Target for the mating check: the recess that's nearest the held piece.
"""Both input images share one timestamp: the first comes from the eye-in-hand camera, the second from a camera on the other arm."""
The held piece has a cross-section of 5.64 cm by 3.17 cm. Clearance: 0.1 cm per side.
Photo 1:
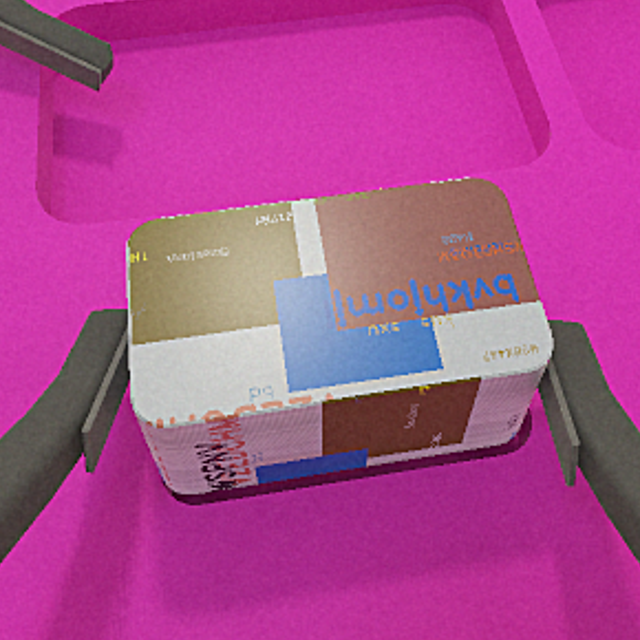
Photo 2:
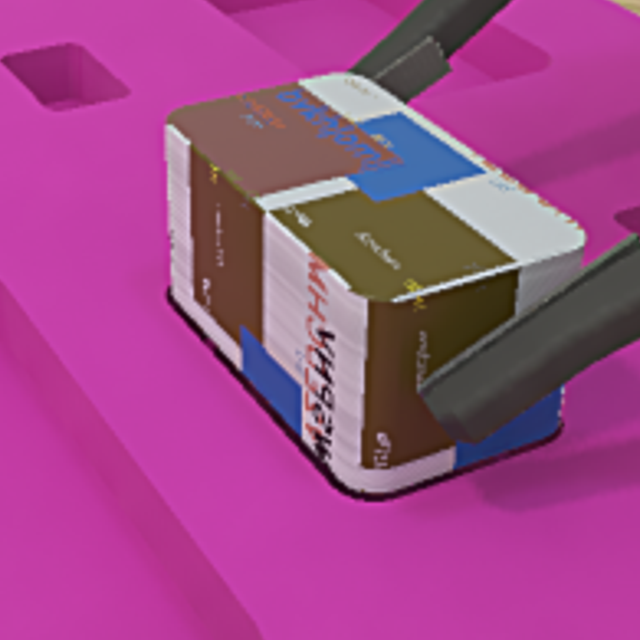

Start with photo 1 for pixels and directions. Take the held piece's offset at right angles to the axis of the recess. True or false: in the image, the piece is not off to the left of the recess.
False
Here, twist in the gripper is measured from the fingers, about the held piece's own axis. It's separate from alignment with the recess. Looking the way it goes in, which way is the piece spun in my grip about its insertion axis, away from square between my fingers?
Counterclockwise
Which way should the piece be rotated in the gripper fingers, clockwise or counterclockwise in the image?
Clockwise
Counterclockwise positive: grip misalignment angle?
+11°
